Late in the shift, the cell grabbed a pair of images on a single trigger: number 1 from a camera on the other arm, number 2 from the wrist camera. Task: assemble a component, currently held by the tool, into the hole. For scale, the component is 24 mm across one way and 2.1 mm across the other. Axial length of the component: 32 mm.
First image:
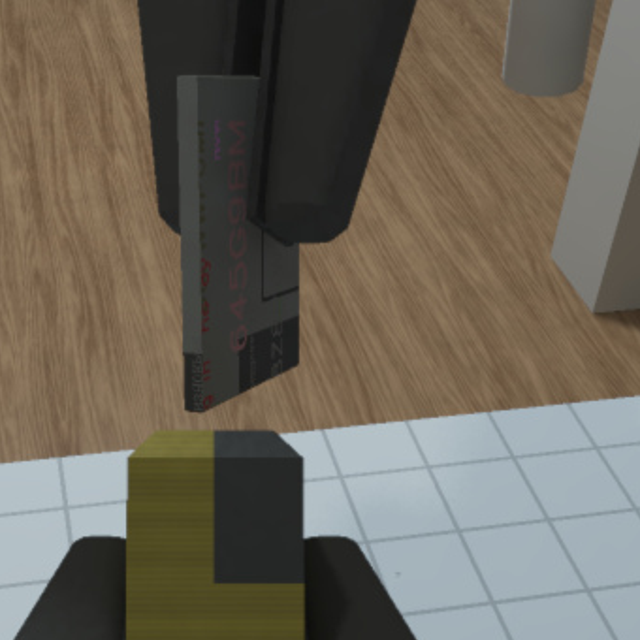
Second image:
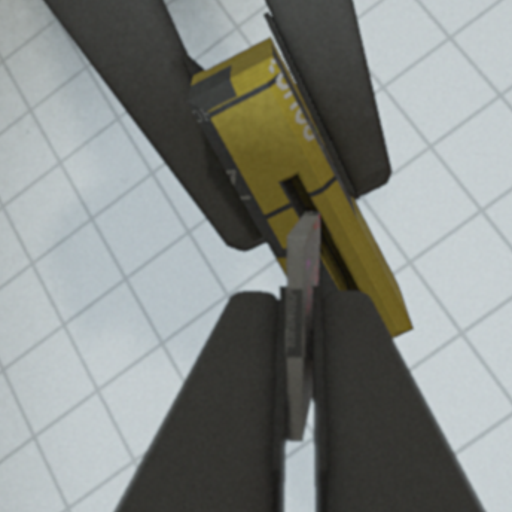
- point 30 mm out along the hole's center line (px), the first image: [204, 152]
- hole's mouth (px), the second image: [326, 246]
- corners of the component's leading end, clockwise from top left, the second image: [305, 211], [320, 212], [317, 371], [303, 371]
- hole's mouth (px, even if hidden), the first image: [204, 437]

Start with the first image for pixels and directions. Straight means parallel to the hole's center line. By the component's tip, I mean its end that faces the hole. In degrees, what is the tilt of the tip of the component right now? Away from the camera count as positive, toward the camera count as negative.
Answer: +17°

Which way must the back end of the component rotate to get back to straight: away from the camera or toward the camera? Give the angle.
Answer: Away from the camera, 17°
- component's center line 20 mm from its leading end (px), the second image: [302, 319]
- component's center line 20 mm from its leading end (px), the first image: [244, 198]

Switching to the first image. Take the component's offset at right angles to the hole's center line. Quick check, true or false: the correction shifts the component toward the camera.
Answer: True

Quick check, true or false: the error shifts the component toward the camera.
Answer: False
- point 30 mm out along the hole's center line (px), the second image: [344, 341]
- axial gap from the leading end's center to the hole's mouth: 5.4 mm
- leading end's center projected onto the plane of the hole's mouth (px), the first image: [246, 437]
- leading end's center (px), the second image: [311, 292]

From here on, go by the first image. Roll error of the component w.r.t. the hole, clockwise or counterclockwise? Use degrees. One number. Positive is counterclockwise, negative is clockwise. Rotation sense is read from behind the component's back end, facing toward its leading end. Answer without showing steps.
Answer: -27
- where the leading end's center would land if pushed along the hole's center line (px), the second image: [309, 276]
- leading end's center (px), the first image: [246, 387]
